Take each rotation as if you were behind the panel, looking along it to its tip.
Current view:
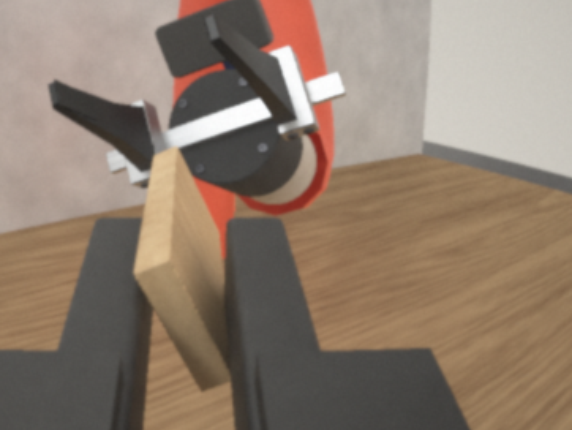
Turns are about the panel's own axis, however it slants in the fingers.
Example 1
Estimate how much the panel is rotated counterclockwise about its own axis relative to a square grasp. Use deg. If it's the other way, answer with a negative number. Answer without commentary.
+25
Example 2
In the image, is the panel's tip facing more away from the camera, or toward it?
Away
